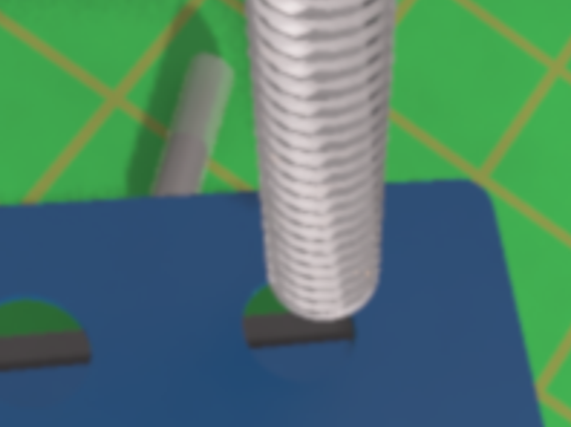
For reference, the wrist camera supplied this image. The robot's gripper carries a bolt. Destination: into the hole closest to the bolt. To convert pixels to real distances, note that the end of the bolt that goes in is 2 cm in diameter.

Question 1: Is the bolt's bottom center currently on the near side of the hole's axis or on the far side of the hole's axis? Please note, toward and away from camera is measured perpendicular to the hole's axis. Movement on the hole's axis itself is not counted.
Far side
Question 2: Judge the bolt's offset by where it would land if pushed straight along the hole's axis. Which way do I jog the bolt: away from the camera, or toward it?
toward
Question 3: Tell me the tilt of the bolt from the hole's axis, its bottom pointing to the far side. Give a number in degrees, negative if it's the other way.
-1
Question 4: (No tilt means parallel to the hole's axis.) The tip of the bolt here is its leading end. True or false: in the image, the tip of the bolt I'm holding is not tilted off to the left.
True
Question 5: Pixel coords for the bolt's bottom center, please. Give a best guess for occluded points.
(323, 272)
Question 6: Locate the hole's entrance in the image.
(299, 327)
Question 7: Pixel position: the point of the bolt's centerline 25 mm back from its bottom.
(322, 182)
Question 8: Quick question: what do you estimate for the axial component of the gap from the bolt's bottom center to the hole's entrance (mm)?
14.1
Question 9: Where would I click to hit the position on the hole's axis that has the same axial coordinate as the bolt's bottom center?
(314, 292)
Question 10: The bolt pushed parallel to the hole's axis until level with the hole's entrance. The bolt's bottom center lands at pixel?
(308, 309)
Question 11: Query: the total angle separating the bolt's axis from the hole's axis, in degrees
13
